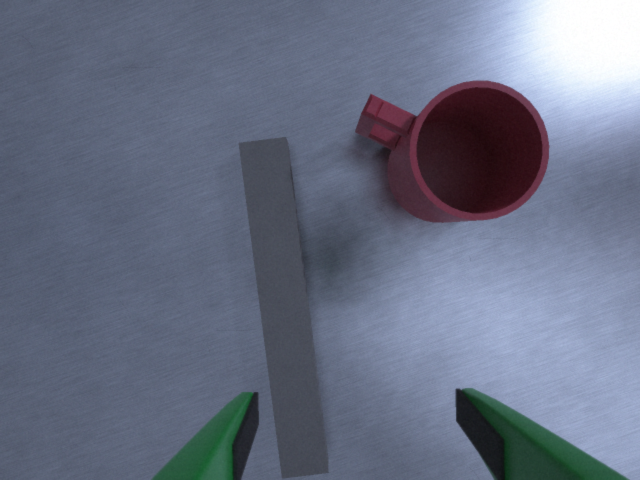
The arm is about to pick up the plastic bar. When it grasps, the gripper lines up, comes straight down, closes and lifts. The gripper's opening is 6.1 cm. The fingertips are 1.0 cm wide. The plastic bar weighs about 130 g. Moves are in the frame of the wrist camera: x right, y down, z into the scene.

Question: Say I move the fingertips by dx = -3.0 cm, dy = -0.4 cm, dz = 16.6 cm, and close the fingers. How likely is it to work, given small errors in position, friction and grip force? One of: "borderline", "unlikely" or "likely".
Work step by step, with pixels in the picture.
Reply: Open fingertips: (245, 312) and (337, 311)
Their height above the table: 1.4 cm
Way in: clear.
The fingers overlap it by 0.7 cm from their tips.
Width at the pads: 3.1 cm
Once gripped, the pads press on it about 5° from head-on.
Weight: about 130 g
Center of mass: (285, 306), 0.3 cm horizontally from the middle of where it's gripped
The pads can hold that.
Answer: likely

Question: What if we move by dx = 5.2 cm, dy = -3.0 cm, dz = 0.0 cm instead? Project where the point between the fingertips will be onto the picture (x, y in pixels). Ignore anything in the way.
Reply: (524, 310)

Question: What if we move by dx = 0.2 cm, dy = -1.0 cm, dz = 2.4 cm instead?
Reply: (358, 355)

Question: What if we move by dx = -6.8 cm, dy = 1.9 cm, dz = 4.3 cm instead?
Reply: (179, 416)

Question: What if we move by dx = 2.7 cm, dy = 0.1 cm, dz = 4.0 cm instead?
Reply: (417, 373)

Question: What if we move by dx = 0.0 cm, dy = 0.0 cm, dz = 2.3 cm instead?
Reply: (351, 383)
